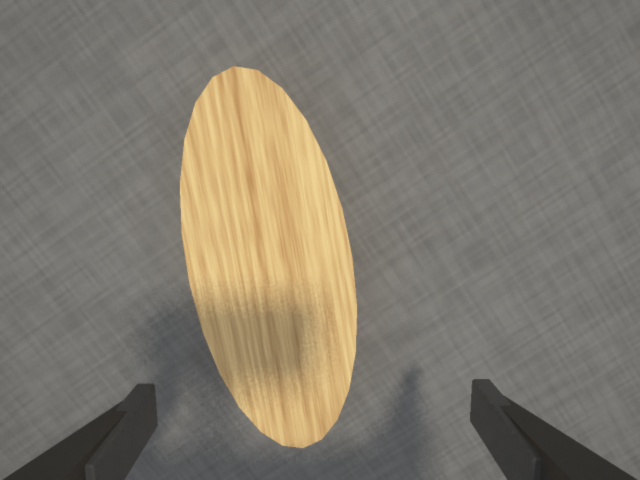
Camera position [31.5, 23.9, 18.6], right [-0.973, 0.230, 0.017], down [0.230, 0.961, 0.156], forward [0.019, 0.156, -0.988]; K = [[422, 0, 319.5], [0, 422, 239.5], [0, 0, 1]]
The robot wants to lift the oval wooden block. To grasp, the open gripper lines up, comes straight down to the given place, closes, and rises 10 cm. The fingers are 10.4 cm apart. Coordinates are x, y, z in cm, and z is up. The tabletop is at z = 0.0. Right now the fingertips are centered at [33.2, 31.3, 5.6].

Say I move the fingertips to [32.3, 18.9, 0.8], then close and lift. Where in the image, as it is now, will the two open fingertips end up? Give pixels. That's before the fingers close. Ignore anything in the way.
[133, 54] and [394, 53]

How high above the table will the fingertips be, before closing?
0.8 cm

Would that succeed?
No

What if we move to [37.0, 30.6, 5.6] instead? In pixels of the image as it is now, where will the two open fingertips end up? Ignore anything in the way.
[38, 411] and [354, 407]

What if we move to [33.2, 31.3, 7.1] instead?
[138, 432] and [488, 426]

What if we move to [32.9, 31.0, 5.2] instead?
[165, 389] and [472, 385]
